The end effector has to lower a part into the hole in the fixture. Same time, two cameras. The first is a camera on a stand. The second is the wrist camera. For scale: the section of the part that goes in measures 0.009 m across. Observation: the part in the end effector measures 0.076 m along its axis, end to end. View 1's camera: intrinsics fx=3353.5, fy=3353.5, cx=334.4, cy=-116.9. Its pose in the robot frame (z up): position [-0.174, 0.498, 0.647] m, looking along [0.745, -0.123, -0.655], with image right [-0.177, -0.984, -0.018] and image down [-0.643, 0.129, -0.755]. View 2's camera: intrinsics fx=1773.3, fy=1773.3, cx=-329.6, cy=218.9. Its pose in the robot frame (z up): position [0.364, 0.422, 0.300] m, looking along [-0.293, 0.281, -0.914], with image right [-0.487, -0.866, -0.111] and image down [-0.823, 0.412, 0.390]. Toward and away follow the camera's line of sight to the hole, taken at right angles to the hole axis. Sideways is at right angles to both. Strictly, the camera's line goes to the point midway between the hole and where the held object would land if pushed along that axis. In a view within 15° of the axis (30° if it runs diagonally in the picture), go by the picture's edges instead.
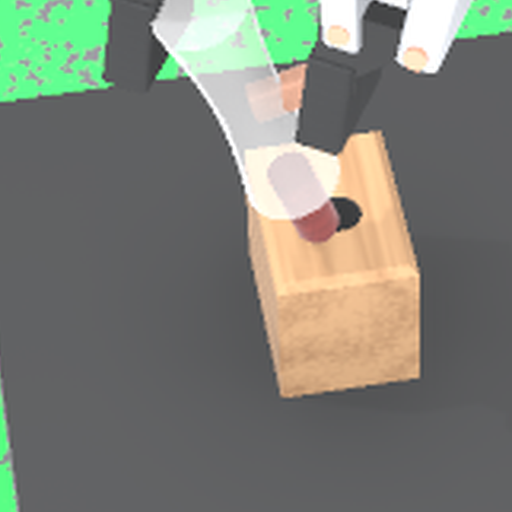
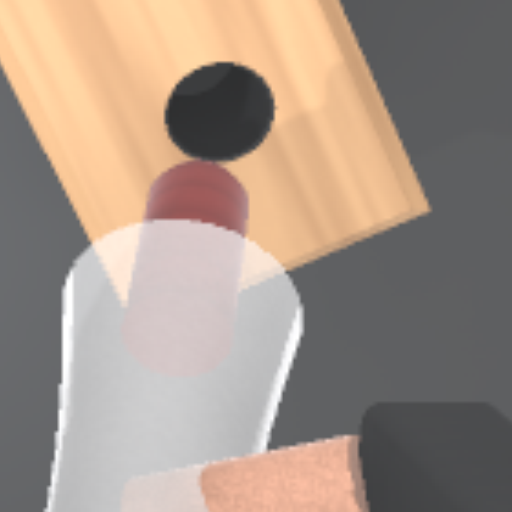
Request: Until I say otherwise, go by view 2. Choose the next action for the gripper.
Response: Swing the part's back end 17 deg to the right and 6 deg toward the viewer, pivoting on its tip. Shift the part 4.5 mm to the right and 5.5 mm toward the viewer. Then slide it straight in.
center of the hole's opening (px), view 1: (338, 213)
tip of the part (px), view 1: (320, 228)
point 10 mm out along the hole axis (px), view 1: (337, 180)
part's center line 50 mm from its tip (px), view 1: (244, 89)
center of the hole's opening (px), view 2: (219, 113)
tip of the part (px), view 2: (200, 191)
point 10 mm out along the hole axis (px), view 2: (239, 151)
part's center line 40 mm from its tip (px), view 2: (151, 486)
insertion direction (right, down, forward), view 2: [0.11, -0.39, 0.91]
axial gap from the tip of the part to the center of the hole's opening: 2.2 mm
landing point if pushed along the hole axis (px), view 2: (196, 182)
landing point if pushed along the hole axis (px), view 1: (320, 236)
